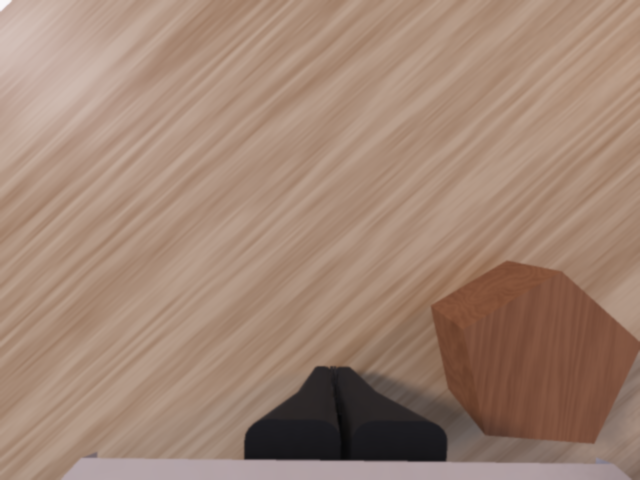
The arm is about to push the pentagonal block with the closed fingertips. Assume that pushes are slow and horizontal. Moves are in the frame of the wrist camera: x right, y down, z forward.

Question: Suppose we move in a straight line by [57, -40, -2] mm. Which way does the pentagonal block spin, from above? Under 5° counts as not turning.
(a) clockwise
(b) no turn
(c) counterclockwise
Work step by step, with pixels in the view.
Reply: The push goes from [332, 386] to [470, 290].
In the view, it goes mostly right.
The center of mass is at [520, 347]. Projected to the push's height, it's at [512, 343].
The push's line passes above the center of mass.
Pushing right, above the center of mass, turns it clockwise.
Answer: a

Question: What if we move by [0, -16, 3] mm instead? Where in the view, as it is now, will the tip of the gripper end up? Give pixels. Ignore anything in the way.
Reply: [332, 345]

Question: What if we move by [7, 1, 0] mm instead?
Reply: [348, 388]
